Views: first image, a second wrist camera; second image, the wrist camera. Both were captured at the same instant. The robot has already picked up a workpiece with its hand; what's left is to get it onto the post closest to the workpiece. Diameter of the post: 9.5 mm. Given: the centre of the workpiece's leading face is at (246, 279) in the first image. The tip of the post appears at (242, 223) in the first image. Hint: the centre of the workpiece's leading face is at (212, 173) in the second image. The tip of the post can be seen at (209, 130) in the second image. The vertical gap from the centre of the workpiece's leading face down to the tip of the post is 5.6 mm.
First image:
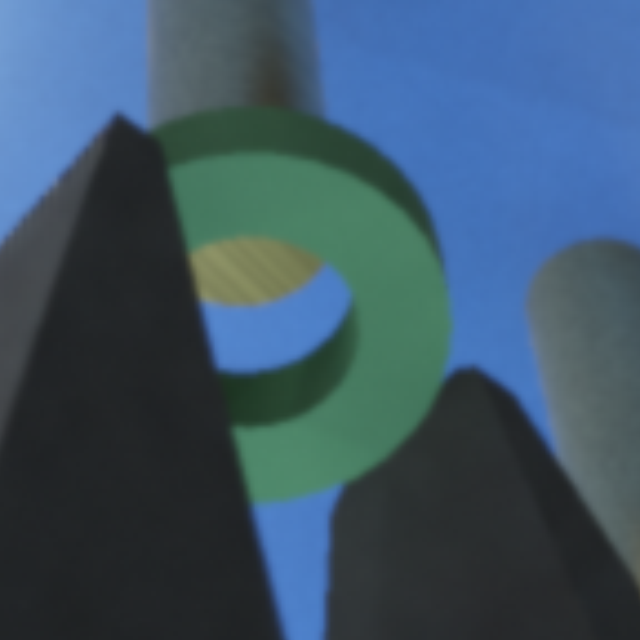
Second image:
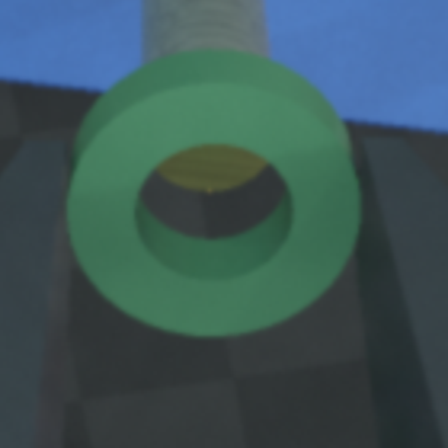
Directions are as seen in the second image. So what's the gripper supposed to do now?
It's lined up and straight, so guide it straight on.
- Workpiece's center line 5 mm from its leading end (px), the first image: (249, 334)
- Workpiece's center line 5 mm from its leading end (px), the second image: (214, 213)
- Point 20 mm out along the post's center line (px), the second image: (218, 293)
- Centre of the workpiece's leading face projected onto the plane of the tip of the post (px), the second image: (209, 132)
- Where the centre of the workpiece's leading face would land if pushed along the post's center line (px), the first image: (243, 221)
